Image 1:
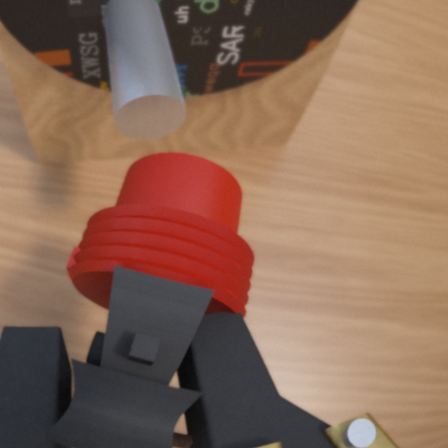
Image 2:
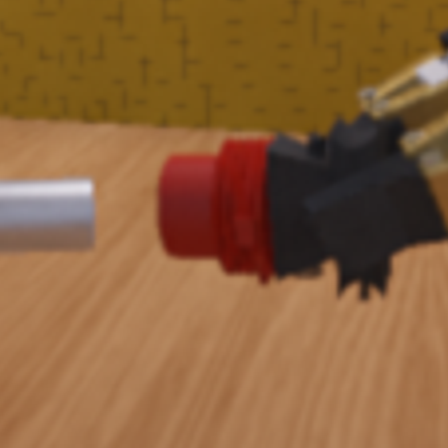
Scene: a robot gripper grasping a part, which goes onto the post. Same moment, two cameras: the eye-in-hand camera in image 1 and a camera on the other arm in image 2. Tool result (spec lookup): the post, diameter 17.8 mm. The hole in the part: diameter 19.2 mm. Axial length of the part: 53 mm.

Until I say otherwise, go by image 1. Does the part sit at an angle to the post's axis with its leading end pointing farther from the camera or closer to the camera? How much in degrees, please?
Farther, 9.1°

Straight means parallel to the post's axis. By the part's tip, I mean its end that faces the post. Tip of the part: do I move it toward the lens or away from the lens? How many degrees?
Toward the lens, 9.1°

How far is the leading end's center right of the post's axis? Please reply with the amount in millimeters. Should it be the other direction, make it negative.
+4.6

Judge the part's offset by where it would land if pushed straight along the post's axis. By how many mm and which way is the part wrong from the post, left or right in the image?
4.6 mm right

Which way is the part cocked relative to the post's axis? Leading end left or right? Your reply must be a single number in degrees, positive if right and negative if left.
+19.6

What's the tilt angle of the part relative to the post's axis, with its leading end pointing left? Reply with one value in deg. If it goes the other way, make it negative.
-19.6

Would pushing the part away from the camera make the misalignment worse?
Yes

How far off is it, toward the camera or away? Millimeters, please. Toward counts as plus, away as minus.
-1.2 mm
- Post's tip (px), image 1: (150, 118)
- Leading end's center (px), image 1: (183, 190)
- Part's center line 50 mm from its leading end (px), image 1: (115, 424)
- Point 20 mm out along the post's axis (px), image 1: (162, 191)
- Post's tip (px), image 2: (93, 214)
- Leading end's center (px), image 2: (173, 206)
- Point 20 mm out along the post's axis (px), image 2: (174, 211)
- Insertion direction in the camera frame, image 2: [-0.99, 0.03, -0.15]
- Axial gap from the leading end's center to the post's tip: 19.9 mm
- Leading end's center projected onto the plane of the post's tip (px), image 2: (94, 209)
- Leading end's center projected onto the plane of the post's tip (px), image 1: (169, 118)

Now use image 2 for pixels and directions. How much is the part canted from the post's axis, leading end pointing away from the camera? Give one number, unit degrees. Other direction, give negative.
+21.3

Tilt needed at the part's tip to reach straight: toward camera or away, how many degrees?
Toward, 21.3°
